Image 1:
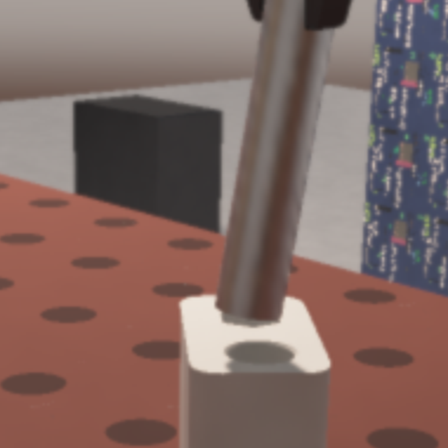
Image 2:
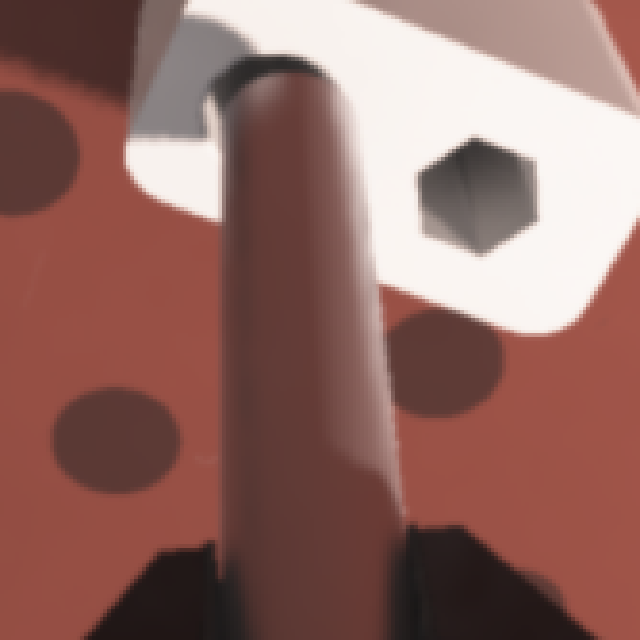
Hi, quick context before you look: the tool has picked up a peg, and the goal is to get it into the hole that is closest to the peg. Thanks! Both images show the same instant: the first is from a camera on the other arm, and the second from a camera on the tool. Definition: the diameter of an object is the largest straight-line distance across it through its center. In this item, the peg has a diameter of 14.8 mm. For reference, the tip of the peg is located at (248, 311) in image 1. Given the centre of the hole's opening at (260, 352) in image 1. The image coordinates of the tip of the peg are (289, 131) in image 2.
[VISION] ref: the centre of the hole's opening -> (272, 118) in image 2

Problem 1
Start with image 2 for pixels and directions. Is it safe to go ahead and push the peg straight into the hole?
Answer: No. Swing the peg's tail end 9° nearer to the camera, pivoting on its tip. Shift the peg 2 mm to the left and 3 mm further from the camera. Then guide it straight in.
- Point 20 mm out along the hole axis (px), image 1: (263, 262)
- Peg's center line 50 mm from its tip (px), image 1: (289, 76)
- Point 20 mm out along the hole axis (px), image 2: (277, 202)
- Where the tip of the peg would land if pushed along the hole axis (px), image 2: (287, 96)
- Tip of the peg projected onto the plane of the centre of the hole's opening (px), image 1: (246, 351)
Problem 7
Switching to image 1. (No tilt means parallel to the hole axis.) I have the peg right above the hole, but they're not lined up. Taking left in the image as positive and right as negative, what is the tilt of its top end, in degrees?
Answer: -8°
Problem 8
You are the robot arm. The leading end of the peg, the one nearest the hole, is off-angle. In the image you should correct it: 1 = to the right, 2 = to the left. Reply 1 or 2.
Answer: 1
